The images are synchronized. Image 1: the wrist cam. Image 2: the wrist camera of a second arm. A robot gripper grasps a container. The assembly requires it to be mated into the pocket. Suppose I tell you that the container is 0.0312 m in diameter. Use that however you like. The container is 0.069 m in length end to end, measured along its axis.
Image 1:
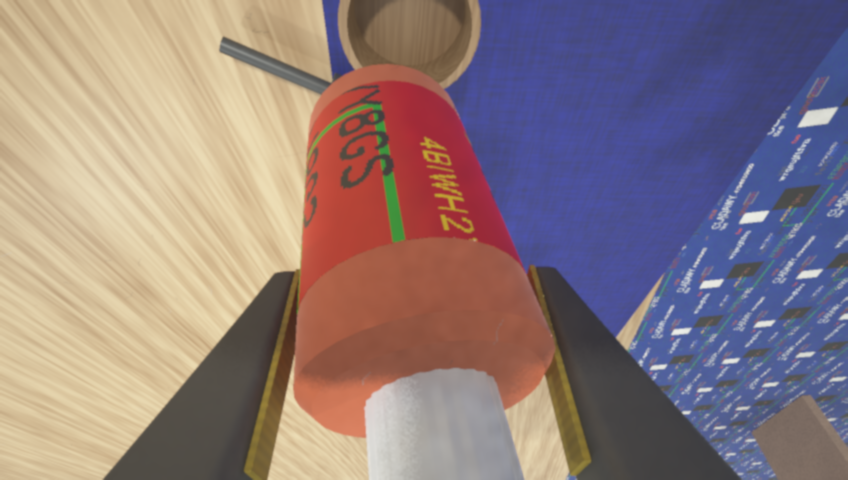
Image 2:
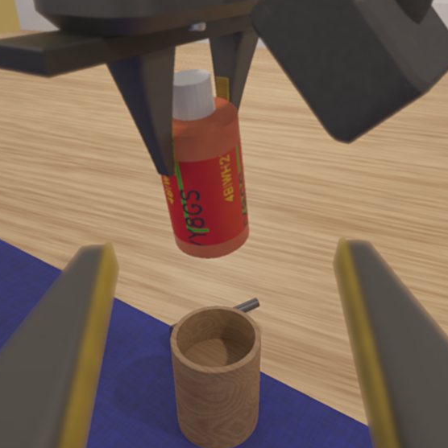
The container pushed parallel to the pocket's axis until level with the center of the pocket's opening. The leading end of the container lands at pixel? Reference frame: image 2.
[215, 325]

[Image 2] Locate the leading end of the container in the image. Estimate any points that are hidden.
[212, 237]

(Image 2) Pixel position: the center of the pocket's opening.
[215, 335]

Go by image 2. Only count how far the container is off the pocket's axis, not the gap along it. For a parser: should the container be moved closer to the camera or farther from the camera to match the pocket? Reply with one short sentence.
It should be moved closer to the camera.

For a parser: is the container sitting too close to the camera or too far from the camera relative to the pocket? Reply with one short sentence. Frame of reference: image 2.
It is too far from the camera.

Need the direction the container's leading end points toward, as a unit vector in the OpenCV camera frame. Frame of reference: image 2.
[0.09, 0.81, 0.58]

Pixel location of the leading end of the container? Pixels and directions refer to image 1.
[385, 133]

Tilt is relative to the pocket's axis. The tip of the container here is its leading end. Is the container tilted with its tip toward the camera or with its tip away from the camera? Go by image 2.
It's tilted 6° with its tip away from the camera.

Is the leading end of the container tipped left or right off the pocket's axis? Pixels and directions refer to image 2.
right

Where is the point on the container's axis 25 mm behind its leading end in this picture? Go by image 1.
[399, 214]

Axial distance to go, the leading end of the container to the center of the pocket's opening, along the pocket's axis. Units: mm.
49.8 mm

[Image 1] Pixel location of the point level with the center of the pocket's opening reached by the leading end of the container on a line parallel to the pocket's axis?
[391, 45]

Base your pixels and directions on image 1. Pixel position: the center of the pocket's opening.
[409, 31]

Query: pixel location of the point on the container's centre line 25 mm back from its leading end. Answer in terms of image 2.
[204, 187]

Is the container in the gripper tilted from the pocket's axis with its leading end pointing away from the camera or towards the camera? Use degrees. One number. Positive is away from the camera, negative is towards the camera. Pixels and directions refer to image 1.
-1
